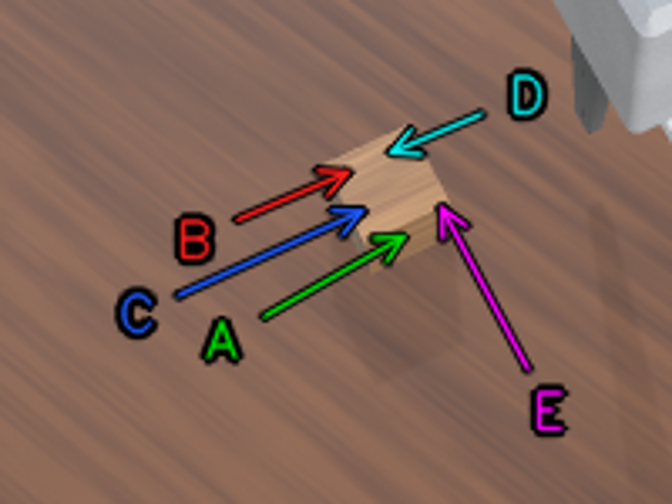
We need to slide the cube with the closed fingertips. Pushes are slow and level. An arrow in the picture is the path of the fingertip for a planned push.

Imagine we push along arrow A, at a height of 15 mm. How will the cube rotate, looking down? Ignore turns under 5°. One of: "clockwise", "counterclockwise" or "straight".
counterclockwise
